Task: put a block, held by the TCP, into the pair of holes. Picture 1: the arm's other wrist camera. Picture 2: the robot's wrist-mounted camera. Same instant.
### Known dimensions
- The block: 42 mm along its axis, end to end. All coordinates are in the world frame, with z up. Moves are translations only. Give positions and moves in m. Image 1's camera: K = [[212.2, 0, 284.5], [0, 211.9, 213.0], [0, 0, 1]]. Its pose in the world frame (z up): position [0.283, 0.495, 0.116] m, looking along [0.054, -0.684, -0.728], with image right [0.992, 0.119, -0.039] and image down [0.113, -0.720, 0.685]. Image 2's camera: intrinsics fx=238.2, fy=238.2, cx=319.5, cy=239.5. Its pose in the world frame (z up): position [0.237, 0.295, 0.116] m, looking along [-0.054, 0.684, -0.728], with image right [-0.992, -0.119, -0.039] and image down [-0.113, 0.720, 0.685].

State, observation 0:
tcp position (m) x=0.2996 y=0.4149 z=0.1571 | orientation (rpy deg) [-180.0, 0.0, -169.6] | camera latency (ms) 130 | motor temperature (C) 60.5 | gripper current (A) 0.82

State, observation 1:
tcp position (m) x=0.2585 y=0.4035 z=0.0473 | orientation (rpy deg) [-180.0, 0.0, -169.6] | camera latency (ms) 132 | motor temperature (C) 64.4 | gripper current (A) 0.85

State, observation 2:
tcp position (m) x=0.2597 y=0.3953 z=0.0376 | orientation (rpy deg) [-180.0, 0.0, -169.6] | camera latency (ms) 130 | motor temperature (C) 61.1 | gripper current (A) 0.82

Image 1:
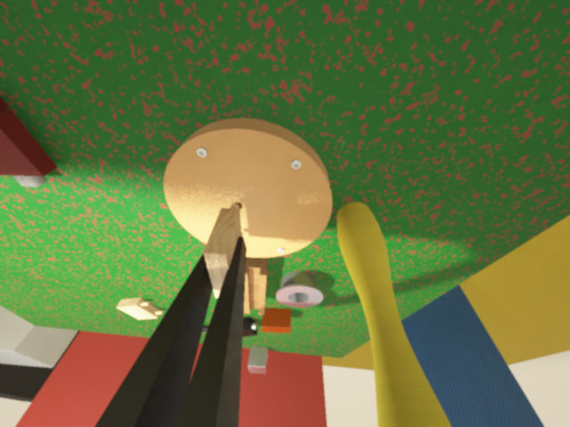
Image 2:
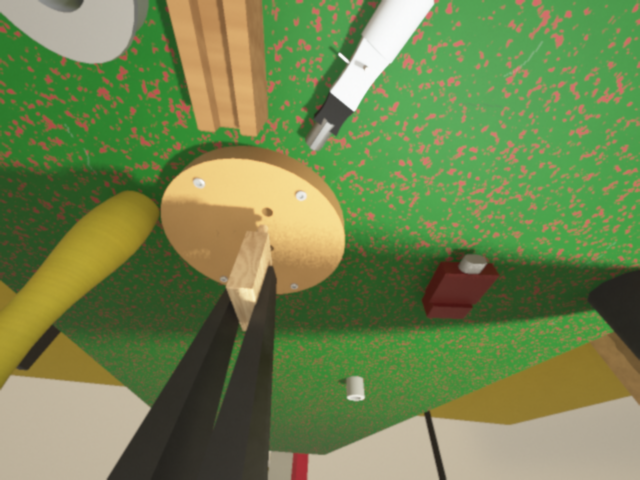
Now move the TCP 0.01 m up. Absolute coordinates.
x=0.2597 y=0.3953 z=0.0476
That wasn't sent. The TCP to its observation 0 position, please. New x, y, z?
x=0.2996 y=0.4149 z=0.1571
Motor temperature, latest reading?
61.1 C
